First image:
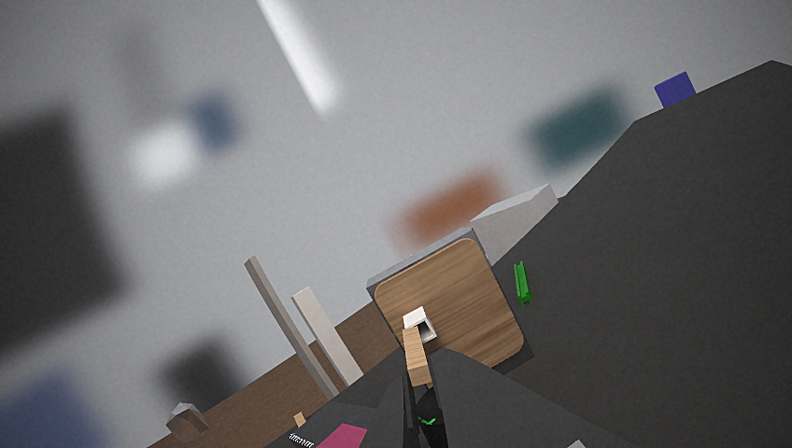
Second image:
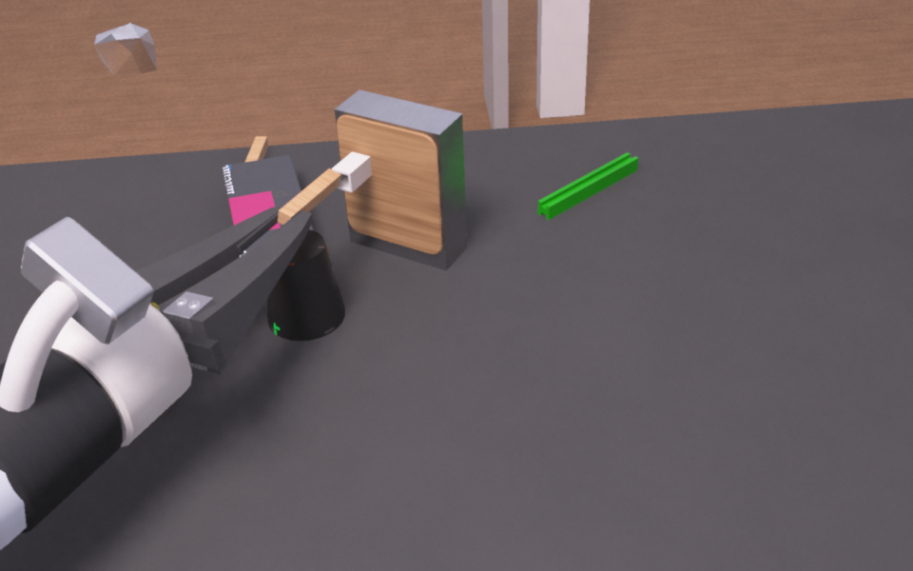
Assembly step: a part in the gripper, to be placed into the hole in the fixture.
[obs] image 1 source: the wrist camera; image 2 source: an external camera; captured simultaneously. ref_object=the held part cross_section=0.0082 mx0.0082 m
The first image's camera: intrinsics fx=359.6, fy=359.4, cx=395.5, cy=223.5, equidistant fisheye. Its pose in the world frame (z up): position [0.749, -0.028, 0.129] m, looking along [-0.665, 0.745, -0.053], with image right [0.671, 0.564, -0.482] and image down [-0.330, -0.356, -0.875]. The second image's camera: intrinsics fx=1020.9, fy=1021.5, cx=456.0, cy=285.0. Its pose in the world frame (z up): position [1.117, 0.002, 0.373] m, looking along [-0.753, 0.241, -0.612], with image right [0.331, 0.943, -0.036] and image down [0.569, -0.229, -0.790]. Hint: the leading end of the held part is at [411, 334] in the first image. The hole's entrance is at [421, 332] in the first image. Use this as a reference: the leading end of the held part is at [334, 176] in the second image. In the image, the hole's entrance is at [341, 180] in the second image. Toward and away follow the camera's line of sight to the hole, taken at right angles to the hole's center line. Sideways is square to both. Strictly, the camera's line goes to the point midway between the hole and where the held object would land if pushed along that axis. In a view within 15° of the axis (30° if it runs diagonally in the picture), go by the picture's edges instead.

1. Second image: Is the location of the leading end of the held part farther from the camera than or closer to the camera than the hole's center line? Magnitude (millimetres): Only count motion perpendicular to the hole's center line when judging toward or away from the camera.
Farther, 2.6 mm
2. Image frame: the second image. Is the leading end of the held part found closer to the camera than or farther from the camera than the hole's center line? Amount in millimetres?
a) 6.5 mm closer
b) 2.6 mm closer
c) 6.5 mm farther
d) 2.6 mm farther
d
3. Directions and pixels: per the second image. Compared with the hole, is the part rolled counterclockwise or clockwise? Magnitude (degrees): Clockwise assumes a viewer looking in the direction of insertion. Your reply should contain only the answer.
Clockwise, 14°
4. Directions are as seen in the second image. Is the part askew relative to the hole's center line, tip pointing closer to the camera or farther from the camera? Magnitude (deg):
0°
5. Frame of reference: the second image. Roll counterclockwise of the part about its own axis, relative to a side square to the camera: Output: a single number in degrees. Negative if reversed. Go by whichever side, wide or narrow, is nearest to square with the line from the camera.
31
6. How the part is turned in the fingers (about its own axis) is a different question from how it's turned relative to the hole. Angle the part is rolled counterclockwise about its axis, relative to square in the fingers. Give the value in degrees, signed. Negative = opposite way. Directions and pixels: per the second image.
-22
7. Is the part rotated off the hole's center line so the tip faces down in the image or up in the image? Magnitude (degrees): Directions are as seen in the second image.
0°
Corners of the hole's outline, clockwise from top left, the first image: [409, 329], [424, 321], [432, 335], [417, 343]
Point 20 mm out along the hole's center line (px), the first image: [425, 346]
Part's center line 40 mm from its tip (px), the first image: [418, 367]
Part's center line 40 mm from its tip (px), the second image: [293, 211]
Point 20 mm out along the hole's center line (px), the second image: [322, 197]
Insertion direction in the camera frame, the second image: [0.48, -0.55, 0.68]
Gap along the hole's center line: 0.2 mm
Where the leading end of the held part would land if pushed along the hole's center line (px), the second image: [334, 176]
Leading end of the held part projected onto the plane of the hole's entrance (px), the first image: [411, 334]
